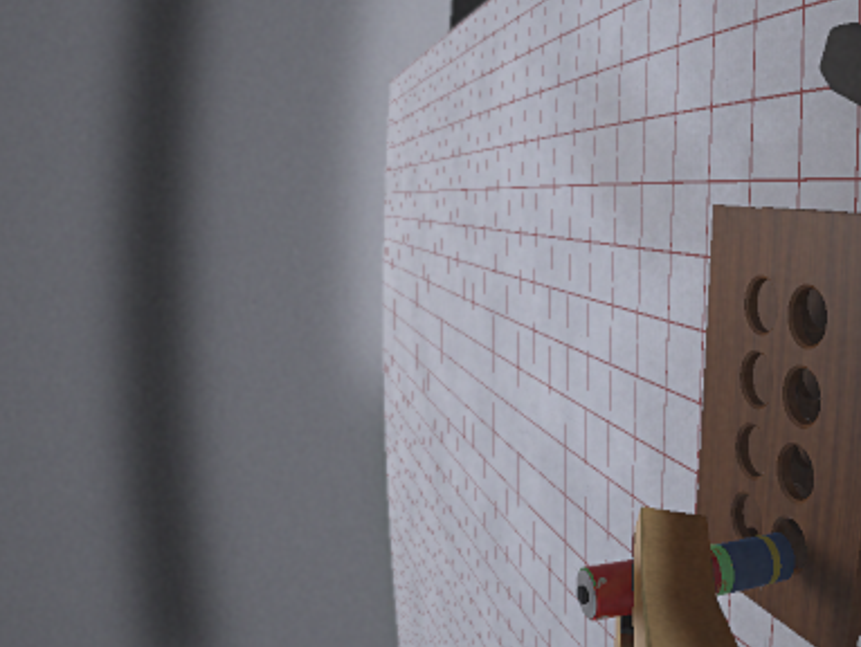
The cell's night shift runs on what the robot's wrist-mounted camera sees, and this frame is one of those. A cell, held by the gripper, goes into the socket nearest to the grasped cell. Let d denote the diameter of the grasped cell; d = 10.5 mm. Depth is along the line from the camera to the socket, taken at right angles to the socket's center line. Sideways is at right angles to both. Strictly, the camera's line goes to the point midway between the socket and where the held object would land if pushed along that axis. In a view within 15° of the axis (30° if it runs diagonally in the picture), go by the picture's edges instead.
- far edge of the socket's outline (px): [773, 548]
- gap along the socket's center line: 3 mm
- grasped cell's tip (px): [781, 556]
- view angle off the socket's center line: 56 deg
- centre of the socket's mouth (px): [788, 545]

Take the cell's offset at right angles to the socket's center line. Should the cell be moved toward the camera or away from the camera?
away from the camera

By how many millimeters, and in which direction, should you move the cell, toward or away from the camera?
2 mm away from the camera

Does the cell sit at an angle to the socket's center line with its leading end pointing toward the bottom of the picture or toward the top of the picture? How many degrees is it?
0 deg
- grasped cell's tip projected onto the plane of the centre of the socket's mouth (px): [794, 553]
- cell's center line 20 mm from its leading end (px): [698, 573]
